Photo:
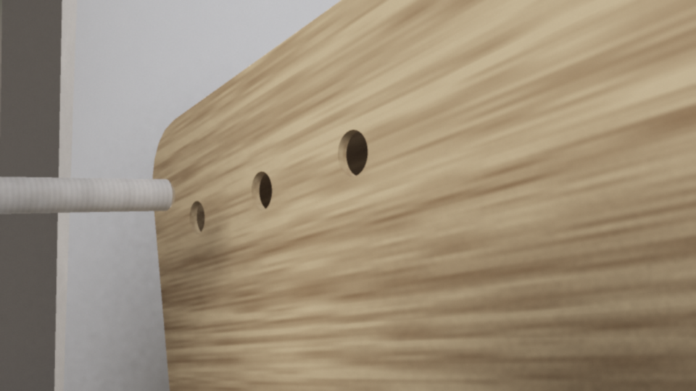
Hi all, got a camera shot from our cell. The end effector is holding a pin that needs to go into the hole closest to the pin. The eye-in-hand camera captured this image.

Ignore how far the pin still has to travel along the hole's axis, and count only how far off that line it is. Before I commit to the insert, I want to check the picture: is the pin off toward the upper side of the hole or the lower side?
It's off toward the lower side in the picture.
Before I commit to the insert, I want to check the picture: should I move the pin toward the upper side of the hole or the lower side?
Move it toward the upper side in the picture.
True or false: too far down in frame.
True
